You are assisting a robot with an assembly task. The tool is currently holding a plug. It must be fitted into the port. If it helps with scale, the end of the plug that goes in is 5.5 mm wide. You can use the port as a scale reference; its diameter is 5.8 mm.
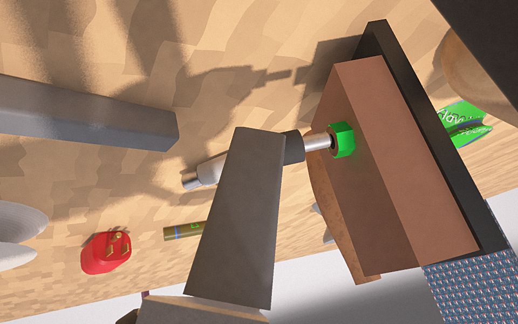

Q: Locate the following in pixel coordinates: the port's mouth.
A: (331, 141)
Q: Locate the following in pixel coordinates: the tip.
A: (329, 139)
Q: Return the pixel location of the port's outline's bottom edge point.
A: (333, 149)
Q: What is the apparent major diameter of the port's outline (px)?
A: 16 px
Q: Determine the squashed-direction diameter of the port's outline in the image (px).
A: 6 px
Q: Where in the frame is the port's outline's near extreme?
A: (334, 140)
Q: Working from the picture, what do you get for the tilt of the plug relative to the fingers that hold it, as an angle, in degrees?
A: 66 degrees
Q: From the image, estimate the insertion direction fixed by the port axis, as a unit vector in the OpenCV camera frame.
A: [0.97, -0.21, 0.13]
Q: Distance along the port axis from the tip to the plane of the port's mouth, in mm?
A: 2 mm
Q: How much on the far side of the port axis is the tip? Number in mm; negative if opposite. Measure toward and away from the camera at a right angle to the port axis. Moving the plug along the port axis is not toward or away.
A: -3
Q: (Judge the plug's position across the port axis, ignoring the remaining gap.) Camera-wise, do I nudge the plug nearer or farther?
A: farther
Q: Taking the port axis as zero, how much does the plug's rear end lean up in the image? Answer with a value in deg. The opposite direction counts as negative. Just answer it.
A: 0
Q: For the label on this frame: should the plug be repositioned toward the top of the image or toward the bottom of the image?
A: Bottom
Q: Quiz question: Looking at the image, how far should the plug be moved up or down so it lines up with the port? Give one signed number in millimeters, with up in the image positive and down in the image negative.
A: -1 mm
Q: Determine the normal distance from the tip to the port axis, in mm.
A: 3 mm
